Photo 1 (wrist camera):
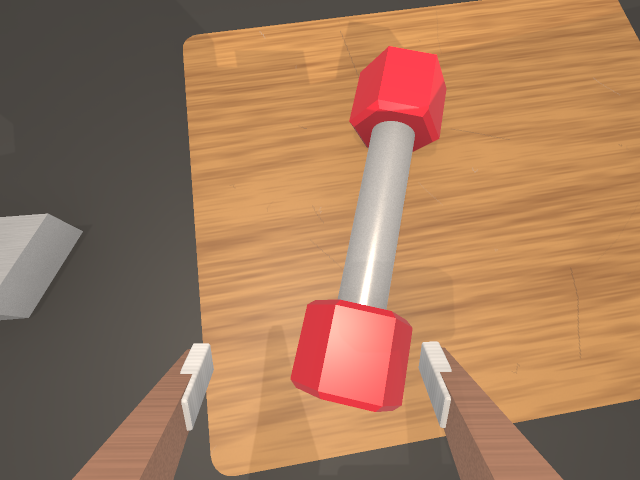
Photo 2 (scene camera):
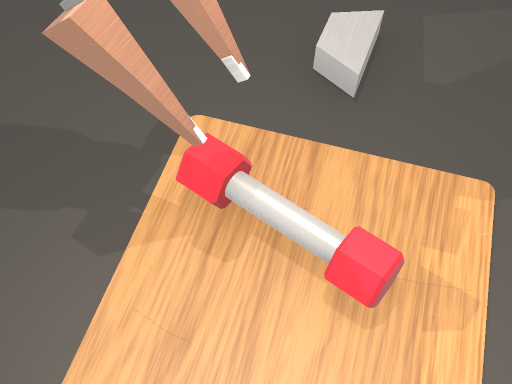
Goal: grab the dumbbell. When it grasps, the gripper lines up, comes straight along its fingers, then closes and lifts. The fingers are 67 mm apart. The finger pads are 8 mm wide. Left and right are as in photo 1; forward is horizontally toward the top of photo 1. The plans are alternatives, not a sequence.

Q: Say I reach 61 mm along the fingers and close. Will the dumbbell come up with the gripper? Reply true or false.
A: false

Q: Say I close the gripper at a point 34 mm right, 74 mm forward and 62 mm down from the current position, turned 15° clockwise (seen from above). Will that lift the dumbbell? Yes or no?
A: Yes

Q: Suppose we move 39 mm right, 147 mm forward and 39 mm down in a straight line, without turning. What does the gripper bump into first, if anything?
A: Nothing

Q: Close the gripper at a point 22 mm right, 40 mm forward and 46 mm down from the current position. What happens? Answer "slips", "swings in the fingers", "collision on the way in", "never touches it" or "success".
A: slips

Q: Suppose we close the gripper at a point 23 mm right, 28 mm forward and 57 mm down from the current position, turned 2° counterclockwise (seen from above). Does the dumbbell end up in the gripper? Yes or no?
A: No

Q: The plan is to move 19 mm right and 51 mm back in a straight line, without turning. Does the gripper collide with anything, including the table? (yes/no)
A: no

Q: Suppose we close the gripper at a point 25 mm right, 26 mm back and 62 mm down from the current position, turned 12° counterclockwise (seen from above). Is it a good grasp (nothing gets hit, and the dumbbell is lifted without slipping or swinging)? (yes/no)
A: no

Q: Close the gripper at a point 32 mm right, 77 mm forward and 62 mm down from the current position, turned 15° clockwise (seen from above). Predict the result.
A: It's held firmly, and lifts cleanly.
